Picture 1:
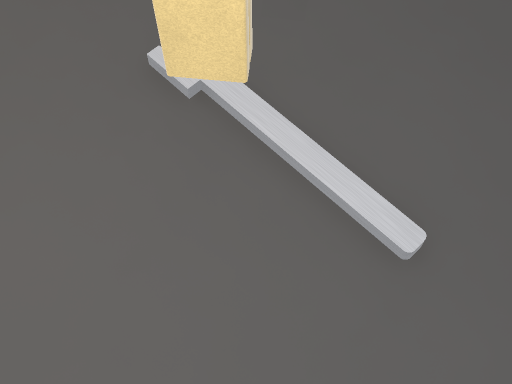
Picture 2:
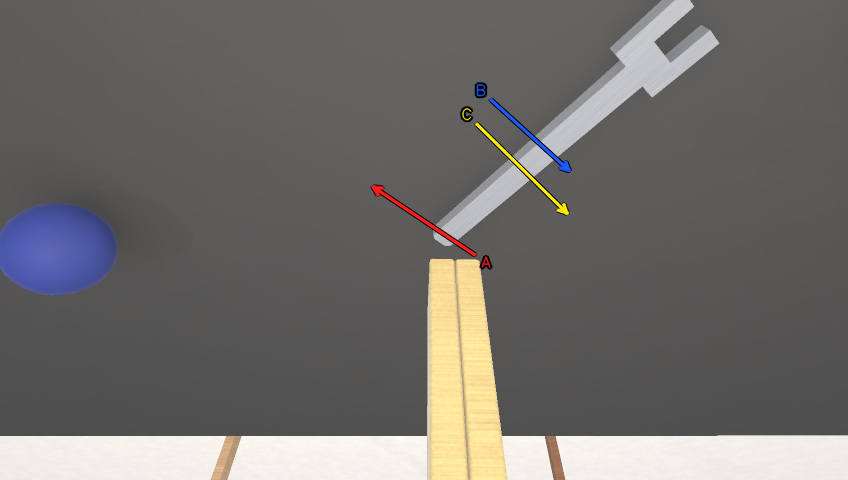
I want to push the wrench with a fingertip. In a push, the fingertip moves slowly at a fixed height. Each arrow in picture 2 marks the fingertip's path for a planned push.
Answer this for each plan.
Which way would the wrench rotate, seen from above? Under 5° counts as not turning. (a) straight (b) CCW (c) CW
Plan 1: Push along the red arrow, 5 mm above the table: c
